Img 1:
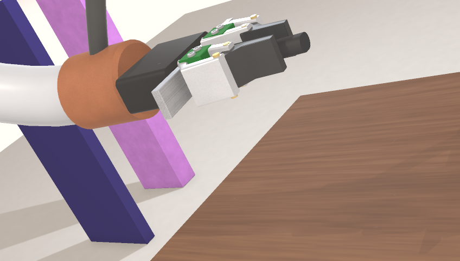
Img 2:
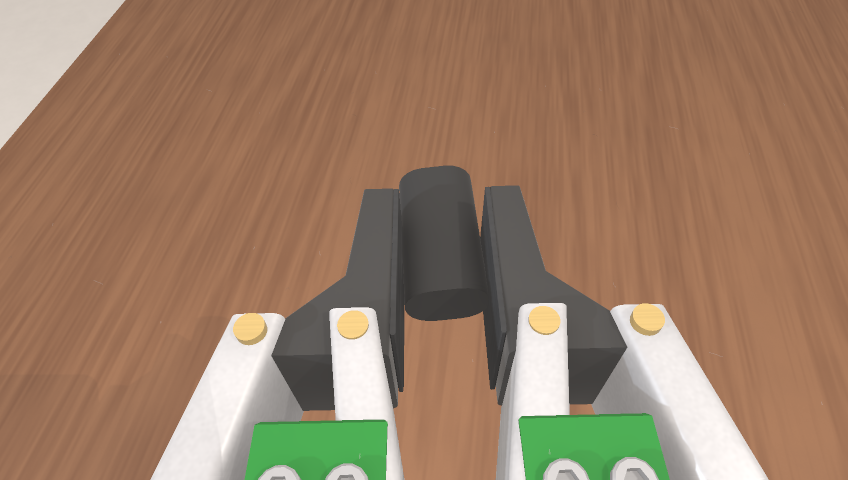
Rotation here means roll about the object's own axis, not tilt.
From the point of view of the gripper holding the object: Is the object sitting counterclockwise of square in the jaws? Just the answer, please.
Yes
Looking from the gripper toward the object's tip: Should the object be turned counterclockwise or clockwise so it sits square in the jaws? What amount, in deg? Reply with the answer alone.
4° clockwise
